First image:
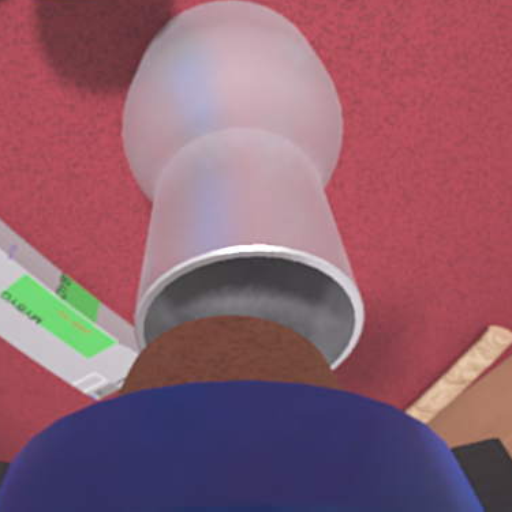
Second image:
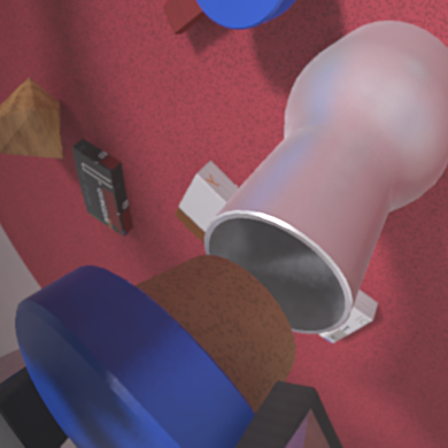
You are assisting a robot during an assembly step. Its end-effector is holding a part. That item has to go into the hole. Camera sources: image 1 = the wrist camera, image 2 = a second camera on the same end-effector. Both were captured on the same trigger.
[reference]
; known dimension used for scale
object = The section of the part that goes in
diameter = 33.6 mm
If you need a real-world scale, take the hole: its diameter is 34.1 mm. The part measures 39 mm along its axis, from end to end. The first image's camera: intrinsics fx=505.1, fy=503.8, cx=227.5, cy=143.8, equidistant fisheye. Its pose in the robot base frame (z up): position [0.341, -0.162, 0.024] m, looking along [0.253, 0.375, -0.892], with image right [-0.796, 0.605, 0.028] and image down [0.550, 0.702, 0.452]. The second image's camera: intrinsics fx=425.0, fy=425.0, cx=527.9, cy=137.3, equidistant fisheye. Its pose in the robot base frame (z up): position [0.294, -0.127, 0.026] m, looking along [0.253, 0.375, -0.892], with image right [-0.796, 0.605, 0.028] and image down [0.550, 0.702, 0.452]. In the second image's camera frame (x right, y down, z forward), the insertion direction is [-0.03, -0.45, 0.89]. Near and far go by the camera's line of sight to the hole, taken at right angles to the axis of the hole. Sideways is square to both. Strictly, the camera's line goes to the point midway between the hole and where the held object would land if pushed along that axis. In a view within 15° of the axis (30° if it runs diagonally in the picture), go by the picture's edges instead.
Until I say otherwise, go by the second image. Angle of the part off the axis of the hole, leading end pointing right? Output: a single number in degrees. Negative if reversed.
12

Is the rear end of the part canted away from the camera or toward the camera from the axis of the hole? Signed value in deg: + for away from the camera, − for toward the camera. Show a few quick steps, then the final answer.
If it were straight, the part would be seen about 63° from end-on
It's seen about 52° from end-on
Its rear end leans 63 - 52 = 11° toward the camera, so its leading end points away from the camera
=> -11
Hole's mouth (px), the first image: x=250, y=336
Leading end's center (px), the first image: x=230, y=403
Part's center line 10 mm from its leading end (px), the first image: x=231, y=452
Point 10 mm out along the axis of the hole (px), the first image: x=254, y=386
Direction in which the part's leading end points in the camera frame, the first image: [-0.01, -0.18, 0.98]
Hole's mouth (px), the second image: x=273, y=280
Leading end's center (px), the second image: x=233, y=321
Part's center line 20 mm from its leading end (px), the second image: x=175, y=380
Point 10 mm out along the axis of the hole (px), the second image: x=255, y=314
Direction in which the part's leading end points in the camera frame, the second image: [-0.01, -0.18, 0.98]
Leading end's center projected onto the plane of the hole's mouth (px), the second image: x=259, y=276
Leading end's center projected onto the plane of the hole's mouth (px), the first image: x=227, y=334

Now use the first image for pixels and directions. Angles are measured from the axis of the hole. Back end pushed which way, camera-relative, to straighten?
Away from the camera.

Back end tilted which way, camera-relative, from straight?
Toward the camera.

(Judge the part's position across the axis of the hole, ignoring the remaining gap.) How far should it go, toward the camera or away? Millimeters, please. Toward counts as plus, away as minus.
-1.0 mm

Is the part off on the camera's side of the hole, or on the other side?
the camera's side
